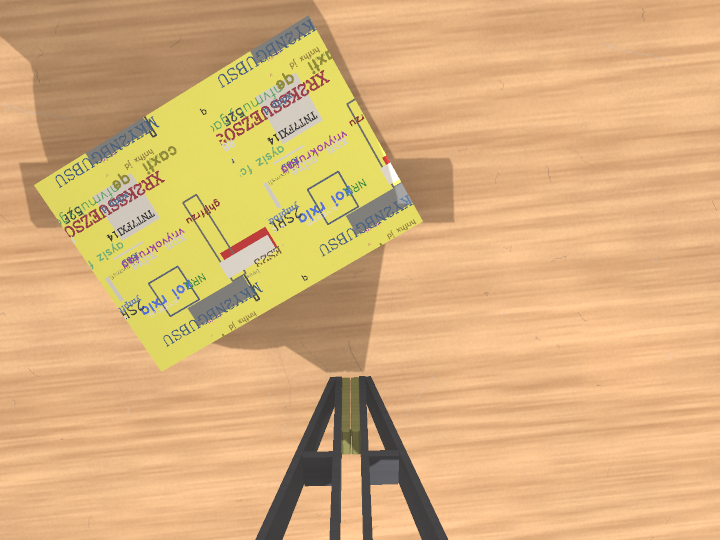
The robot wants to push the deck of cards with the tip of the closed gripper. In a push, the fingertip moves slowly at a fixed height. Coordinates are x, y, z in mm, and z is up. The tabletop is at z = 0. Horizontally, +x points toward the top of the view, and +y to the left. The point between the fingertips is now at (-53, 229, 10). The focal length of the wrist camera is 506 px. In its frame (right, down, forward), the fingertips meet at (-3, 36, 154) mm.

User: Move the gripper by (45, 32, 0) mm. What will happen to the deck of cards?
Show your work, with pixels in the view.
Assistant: The push goes from (350, 388) to (239, 242).
In the view, it goes mostly up.
The center of mass is at (237, 202).
The push's line passes left of the center of mass.
Pushing up, left of the center of mass, turns it clockwise.
Answer: It slides, and turns clockwise by about 15° (seen from above).
